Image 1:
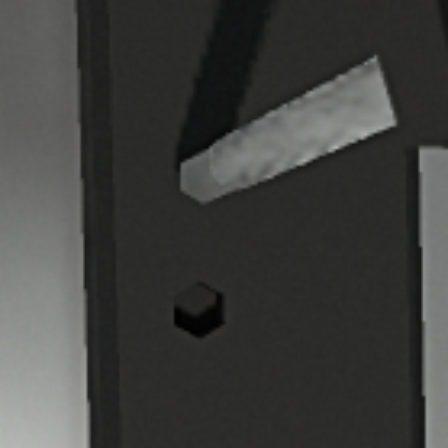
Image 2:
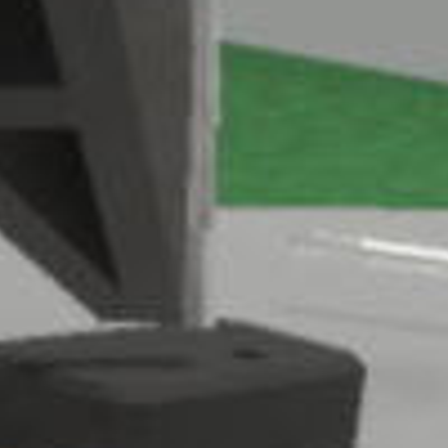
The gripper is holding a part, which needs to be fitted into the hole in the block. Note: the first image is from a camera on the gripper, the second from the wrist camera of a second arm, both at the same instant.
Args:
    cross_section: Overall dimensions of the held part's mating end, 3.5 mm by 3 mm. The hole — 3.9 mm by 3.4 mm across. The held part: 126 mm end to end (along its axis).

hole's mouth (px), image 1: [199, 310]
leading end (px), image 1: [202, 177]
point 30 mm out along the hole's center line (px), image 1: [266, 322]
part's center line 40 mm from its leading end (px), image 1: [367, 99]
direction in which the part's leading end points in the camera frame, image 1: [-0.08, 0.01, 1.00]
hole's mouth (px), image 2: [247, 354]
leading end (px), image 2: [197, 327]
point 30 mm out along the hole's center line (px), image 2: [285, 59]
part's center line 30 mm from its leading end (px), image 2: [198, 16]
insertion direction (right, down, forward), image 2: [-0.14, 0.95, 0.27]
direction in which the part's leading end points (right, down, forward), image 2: [-0.03, 0.96, 0.28]
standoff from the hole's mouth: 3 mm
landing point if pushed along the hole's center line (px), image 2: [192, 361]
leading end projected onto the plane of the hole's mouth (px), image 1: [196, 178]

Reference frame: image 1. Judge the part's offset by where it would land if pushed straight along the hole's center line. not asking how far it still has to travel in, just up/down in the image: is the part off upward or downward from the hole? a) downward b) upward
b

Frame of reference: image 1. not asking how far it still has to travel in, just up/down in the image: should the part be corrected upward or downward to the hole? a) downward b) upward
a

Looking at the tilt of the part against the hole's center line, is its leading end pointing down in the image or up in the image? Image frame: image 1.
down

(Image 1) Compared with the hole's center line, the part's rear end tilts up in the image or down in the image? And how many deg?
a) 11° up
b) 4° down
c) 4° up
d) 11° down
c

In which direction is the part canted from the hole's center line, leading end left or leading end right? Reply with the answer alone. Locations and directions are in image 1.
left

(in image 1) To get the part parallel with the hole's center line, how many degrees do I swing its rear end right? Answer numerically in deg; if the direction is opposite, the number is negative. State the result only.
-5

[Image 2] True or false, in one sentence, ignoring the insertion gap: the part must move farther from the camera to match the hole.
True, it must move farther from the camera.

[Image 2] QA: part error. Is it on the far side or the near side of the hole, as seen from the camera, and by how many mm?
Near side, 7 mm
